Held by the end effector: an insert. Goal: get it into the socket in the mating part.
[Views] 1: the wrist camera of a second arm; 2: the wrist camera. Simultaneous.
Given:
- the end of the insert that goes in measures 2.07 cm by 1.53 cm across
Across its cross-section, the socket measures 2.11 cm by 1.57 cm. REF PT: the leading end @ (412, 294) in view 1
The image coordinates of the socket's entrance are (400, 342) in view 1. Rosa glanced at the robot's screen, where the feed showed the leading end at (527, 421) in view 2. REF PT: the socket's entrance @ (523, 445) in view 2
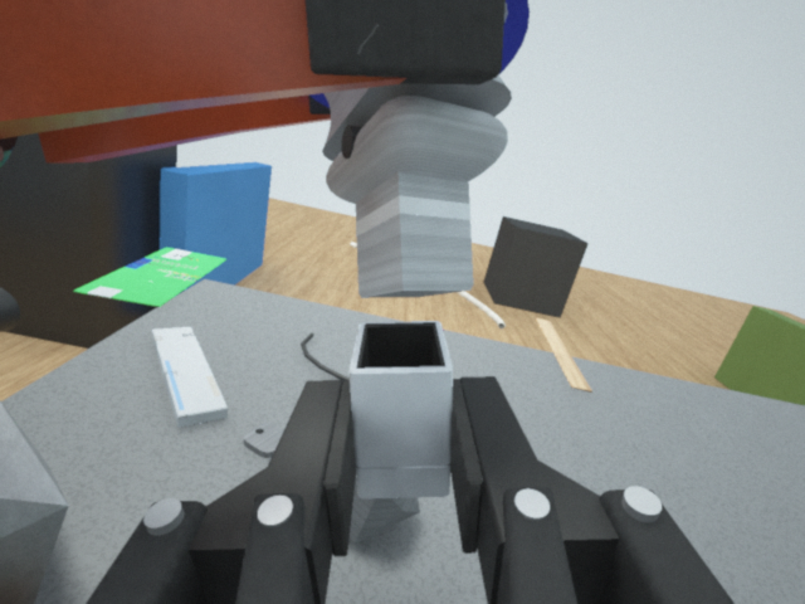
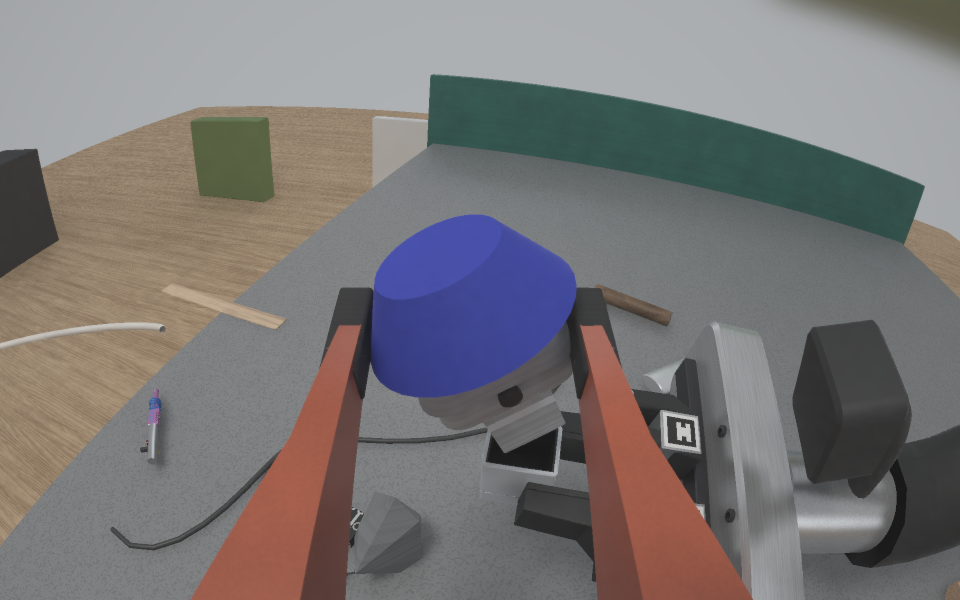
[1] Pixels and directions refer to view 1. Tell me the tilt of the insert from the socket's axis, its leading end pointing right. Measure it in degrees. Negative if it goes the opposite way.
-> 1
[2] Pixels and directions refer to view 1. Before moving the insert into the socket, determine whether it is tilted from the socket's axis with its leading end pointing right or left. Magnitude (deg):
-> 1° right
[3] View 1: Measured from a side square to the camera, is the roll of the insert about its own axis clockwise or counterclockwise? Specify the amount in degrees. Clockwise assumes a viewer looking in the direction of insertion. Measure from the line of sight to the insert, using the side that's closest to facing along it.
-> 29° counterclockwise
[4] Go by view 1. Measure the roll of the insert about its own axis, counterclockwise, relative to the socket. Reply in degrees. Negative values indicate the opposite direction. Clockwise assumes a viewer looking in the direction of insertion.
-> 28
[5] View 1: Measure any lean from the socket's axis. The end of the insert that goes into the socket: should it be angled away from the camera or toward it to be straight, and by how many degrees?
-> Away from the camera, 22°
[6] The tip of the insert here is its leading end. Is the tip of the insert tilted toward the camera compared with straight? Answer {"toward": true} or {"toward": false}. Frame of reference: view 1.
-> {"toward": true}
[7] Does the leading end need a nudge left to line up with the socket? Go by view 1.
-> Yes
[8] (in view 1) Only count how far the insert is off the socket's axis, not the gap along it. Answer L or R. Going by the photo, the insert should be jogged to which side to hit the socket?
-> L
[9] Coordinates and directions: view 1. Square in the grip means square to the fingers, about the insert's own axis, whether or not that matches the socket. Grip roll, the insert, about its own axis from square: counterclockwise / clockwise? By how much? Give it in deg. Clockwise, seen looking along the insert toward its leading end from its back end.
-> 16° counterclockwise
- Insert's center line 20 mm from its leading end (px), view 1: (408, 197)
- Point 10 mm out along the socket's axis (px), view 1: (399, 298)
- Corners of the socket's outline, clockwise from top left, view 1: (367, 324), (433, 323), (442, 365), (359, 366)
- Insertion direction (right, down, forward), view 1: [0.02, 0.94, 0.33]
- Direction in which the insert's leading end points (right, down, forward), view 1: [0.04, 1.00, -0.04]
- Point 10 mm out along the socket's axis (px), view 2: (525, 430)
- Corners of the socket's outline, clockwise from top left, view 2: (495, 420), (556, 429), (552, 470), (487, 460)
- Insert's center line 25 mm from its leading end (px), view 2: (501, 375)
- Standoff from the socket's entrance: 10.8 mm
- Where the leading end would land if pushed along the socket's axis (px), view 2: (524, 438)
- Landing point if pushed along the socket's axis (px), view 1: (413, 342)
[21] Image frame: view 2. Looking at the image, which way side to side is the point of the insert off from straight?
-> Right
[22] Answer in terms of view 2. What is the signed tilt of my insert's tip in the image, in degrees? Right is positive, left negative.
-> 22°
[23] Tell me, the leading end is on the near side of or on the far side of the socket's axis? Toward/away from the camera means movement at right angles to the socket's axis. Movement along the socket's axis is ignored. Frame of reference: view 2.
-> Far side
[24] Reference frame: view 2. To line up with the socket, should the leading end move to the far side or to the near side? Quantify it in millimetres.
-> 2.7 mm to the near side
